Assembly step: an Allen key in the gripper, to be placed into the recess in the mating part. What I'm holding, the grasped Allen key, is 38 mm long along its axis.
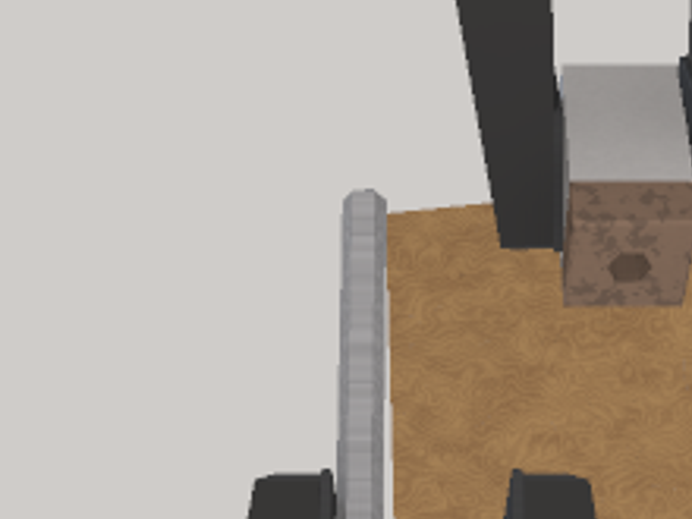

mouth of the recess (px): (629, 267)
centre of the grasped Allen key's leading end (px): (364, 198)
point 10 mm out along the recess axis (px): (637, 342)
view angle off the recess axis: 43 deg
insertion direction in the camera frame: [0.03, -0.83, 0.56]
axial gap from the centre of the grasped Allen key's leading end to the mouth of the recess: 2.3 mm
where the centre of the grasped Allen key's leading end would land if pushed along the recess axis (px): (365, 181)
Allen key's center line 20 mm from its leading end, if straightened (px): (357, 359)
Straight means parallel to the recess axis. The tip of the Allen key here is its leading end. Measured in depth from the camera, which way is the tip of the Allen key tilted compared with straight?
Toward the camera
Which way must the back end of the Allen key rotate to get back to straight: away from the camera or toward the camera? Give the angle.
Toward the camera, 19°
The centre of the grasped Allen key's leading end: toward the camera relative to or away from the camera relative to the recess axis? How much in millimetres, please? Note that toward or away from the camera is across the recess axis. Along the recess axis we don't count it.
12.4 mm toward
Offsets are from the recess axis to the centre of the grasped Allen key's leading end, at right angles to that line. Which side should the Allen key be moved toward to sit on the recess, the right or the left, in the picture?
right
